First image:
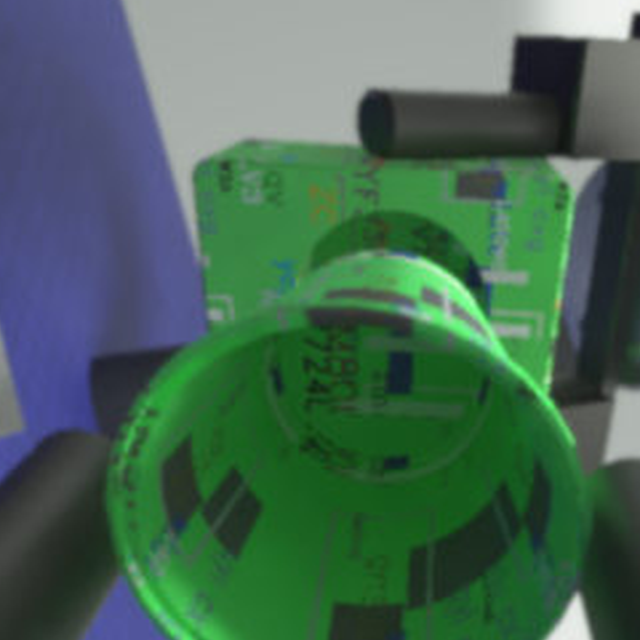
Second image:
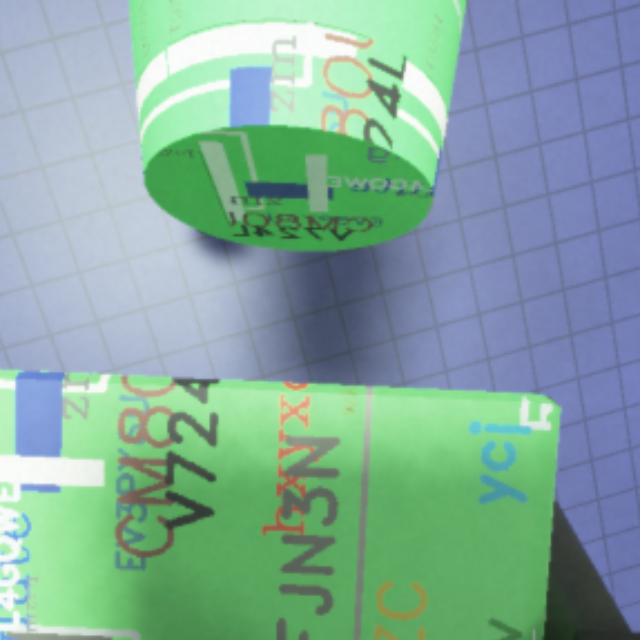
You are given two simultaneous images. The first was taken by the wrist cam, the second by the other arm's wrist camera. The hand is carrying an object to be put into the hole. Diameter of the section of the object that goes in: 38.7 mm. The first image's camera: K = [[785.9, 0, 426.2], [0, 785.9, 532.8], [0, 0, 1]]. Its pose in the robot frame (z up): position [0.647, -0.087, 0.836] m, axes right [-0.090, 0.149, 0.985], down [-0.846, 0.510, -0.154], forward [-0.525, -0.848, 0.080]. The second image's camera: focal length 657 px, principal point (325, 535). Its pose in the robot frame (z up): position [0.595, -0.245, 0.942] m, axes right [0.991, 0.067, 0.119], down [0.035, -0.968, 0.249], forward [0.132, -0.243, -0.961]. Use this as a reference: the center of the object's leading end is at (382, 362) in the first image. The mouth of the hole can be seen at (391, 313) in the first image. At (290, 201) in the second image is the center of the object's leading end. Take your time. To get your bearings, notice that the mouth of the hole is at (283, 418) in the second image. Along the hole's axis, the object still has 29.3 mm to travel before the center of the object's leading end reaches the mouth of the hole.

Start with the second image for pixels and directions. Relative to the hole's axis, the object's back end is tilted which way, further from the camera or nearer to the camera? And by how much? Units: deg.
0°
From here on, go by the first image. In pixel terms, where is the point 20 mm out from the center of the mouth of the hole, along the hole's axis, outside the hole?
(385, 344)
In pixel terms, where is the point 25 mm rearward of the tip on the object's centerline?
(372, 418)
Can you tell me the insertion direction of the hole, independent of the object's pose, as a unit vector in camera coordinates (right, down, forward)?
[0.01, -0.53, 0.85]
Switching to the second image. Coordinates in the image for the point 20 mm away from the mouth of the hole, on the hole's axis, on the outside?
(289, 271)
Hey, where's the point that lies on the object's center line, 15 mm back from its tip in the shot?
(295, 85)
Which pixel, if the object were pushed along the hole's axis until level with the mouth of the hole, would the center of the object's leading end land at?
(281, 418)
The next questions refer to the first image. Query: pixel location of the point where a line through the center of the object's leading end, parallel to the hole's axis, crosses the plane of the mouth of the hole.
(391, 314)
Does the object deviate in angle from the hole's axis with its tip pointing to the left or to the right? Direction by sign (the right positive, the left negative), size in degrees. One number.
0
